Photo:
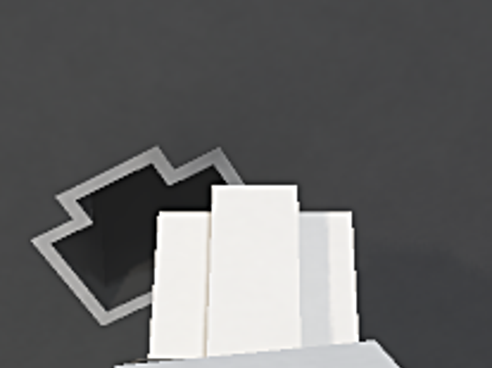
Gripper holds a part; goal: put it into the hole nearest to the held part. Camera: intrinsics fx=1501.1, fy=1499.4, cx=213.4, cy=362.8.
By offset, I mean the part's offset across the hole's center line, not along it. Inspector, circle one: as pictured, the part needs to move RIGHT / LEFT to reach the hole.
Left
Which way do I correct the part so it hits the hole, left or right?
left
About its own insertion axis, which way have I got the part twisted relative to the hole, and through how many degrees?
Clockwise, through 27 degrees.
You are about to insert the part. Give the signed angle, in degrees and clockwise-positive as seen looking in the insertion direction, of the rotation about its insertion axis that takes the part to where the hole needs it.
-27°
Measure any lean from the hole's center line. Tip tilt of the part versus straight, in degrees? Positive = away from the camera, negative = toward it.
-4°
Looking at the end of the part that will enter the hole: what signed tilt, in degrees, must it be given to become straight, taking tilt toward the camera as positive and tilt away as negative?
-4°
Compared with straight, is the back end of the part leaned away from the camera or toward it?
Away from the camera
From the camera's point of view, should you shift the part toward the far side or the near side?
The far side
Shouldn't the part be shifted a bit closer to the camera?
No
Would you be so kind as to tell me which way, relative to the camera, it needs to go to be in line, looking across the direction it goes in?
Away from the camera
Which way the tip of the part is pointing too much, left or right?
It points too much to the right.
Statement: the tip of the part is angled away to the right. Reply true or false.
true
